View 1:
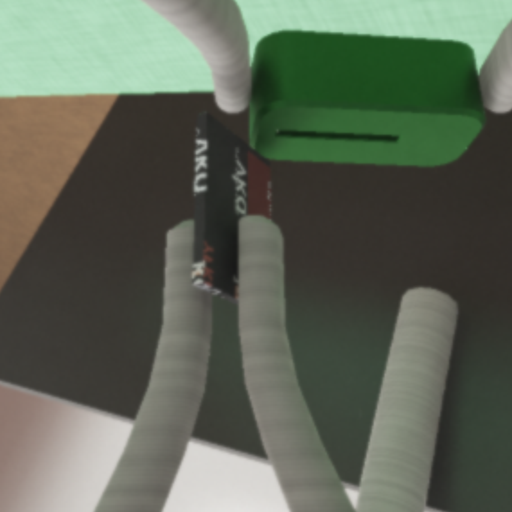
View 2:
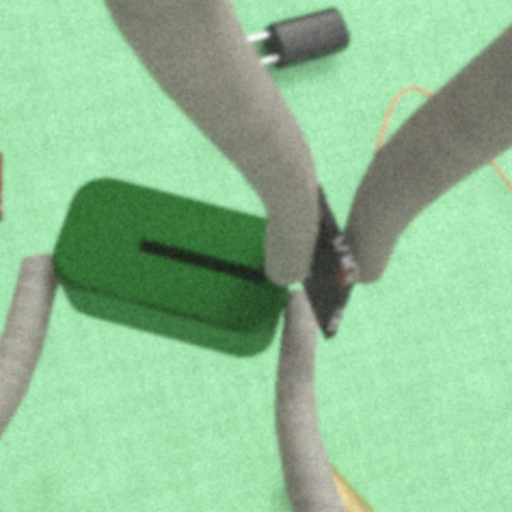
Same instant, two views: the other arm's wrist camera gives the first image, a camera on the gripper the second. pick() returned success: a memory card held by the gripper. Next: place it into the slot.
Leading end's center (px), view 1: [235, 138]
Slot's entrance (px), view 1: [338, 136]
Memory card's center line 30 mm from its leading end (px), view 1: [235, 290]
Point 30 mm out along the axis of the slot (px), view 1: [348, 285]
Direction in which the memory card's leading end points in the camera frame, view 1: [-0.02, -0.88, 0.47]
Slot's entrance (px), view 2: [201, 260]
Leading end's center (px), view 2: [305, 281]
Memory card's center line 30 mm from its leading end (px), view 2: [322, 211]
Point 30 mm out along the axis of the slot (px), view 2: [198, 187]
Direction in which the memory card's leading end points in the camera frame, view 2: [-0.01, 0.31, 0.95]
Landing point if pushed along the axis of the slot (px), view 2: [305, 284]
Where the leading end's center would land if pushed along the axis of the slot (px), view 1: [235, 133]
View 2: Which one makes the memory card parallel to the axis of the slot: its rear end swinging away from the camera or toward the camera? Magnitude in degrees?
0 degrees
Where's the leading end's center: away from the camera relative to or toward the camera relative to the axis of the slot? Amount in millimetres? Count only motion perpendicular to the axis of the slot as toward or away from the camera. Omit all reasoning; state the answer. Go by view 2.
Toward, 2.8 mm
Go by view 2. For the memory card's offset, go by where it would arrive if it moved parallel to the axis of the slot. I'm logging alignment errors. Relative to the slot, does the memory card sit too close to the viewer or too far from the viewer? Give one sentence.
It sits too close to the viewer.
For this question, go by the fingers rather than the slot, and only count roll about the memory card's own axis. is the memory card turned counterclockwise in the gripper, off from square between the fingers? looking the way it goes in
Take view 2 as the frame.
yes
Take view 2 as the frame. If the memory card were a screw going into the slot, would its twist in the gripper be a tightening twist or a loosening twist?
It would be a loosening twist of 20 degrees.
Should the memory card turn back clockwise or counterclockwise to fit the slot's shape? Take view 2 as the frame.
counterclockwise
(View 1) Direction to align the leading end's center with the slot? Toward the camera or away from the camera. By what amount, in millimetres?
Away, 2.5 mm
